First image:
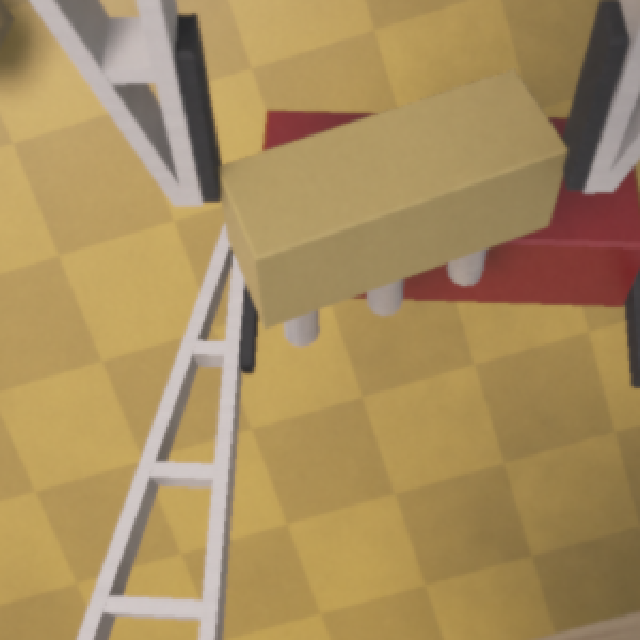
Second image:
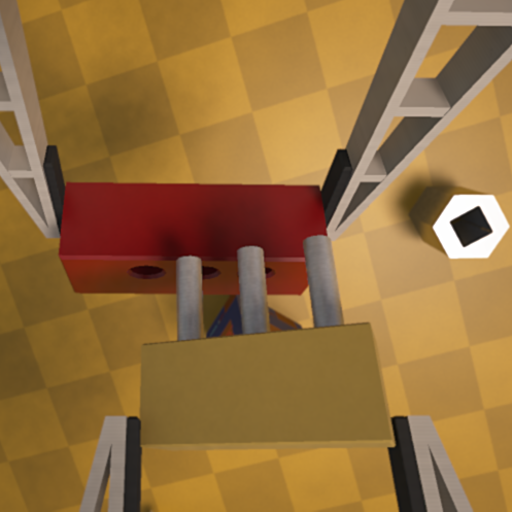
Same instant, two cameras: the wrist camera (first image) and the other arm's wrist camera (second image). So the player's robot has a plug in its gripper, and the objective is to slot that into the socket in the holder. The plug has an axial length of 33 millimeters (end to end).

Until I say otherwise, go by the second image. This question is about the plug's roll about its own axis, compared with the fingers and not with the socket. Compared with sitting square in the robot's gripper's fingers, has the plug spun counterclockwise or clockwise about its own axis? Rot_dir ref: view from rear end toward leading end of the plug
counterclockwise
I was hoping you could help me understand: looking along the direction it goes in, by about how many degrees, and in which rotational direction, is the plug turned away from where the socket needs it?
25° counterclockwise
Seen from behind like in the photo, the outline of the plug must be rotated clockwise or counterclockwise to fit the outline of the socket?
clockwise
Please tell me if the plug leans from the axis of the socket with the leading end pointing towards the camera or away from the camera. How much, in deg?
0°
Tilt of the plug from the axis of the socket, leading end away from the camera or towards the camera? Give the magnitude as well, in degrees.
0°
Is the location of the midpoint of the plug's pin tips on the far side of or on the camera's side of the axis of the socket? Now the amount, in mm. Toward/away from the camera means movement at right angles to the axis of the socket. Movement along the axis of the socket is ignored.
18.4 mm to the camera's side
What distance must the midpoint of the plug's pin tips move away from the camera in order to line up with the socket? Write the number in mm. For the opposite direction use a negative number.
+18.4
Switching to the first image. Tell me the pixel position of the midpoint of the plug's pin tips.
(384, 300)
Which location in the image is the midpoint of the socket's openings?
(435, 194)
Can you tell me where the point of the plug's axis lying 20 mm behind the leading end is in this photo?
(389, 219)
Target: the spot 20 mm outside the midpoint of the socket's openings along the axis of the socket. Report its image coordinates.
(445, 108)
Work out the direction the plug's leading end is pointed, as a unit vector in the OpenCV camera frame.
[0.02, 0.58, 0.81]
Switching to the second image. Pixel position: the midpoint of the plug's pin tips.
(249, 251)
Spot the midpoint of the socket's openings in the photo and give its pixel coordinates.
(201, 273)
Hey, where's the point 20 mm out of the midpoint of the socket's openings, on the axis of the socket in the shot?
(204, 367)
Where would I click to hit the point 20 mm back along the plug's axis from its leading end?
(258, 363)
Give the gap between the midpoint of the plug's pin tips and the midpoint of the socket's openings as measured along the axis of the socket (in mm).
2.9
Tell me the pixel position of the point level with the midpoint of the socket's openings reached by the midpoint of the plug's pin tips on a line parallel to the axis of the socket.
(248, 236)
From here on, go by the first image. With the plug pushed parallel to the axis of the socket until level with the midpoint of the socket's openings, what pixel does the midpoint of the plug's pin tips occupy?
(384, 310)
